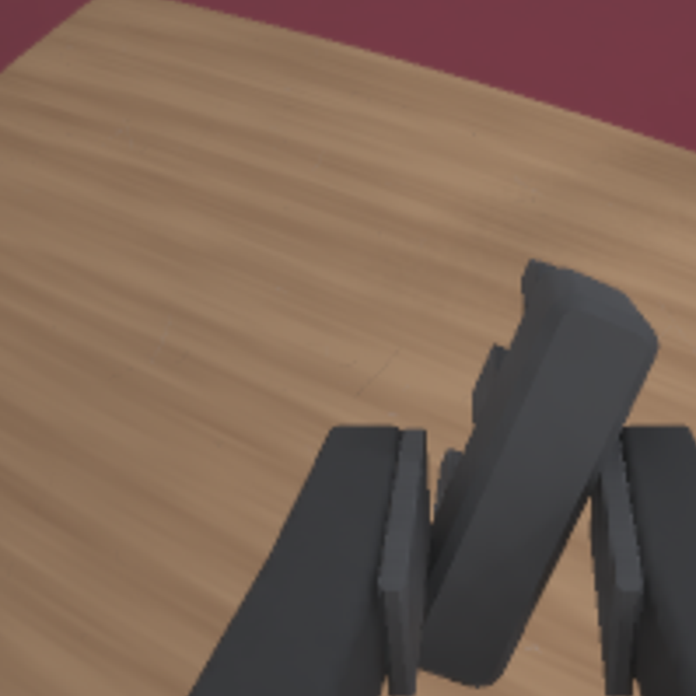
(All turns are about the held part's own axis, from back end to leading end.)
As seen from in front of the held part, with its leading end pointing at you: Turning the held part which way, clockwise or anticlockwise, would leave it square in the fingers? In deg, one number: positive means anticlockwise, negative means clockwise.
-23
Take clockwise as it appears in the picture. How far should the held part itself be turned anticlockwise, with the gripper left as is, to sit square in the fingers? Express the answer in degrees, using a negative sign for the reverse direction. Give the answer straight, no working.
23
